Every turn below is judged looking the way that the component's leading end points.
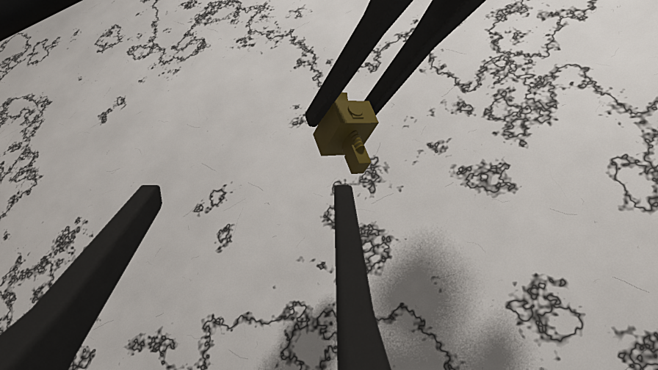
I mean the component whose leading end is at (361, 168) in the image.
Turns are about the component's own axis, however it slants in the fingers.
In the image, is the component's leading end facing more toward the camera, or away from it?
toward
